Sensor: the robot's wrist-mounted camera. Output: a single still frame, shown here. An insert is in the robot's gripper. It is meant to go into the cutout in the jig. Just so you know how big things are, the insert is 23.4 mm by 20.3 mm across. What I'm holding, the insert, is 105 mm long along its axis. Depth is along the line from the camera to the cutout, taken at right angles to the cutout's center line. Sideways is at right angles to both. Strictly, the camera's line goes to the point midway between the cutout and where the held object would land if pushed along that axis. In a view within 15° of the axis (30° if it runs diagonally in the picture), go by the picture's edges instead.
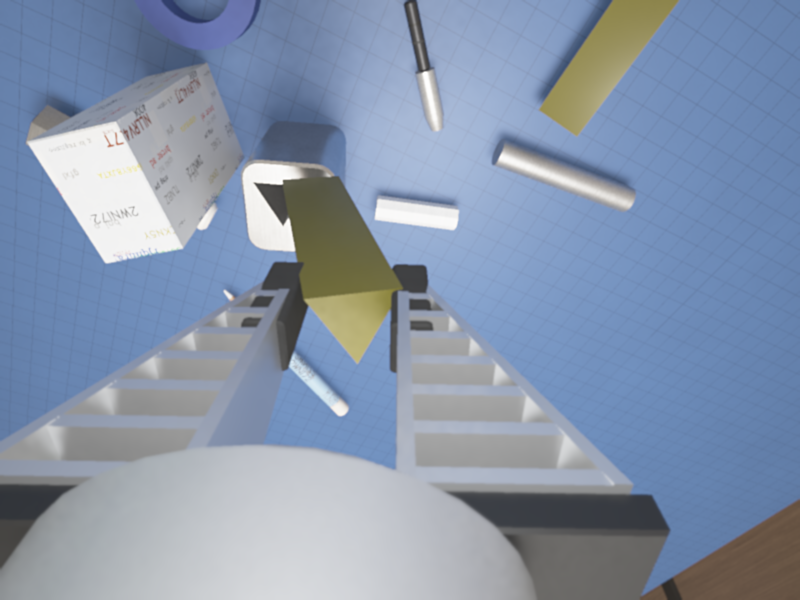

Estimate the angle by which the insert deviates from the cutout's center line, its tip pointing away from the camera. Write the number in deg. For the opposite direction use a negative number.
12

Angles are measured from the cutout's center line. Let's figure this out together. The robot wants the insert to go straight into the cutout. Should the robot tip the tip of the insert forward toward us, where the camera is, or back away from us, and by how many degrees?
Forward toward us, 12 degrees.

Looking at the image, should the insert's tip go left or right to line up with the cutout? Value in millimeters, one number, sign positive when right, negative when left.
-11.1

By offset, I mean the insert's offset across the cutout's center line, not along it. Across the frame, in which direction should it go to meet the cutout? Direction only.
left

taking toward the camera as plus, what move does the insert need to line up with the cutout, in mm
-13.3 mm

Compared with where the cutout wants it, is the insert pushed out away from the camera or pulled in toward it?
Pulled in

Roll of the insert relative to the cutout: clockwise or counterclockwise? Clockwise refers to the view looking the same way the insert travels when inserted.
counterclockwise

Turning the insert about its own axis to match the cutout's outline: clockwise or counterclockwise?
clockwise

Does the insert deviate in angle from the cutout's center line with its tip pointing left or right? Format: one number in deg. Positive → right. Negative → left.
-9
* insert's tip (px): (311, 193)
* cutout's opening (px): (281, 198)
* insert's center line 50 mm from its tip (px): (326, 236)
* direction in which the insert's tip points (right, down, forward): [-0.25, -0.47, 0.85]
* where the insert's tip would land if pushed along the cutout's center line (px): (315, 183)
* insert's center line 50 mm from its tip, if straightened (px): (292, 254)
